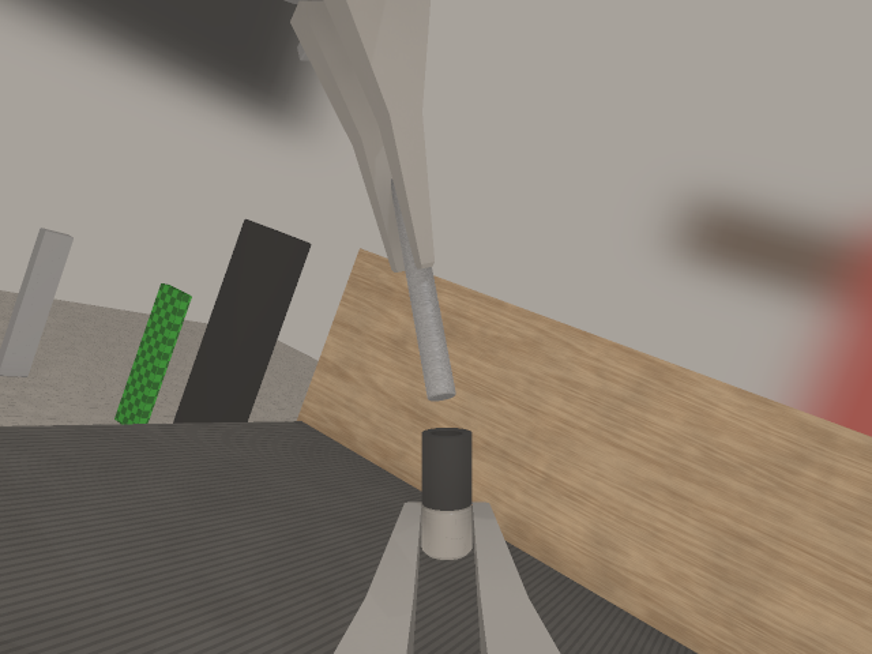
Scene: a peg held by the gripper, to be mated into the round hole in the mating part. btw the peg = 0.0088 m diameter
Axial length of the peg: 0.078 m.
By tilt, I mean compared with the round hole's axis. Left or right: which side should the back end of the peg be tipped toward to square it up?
Right
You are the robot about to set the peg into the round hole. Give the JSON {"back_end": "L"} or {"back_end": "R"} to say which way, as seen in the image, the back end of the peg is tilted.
{"back_end": "L"}
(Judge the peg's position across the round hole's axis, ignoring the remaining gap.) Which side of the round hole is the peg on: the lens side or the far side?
the far side
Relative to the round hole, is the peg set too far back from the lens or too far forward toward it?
Too far back from the lens, 7 mm.
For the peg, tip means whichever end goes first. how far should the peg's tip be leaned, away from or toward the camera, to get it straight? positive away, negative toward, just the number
+22°
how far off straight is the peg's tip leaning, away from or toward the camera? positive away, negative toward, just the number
-22°
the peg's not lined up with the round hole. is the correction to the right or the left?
to the right
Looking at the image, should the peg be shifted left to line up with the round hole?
No
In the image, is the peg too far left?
Yes
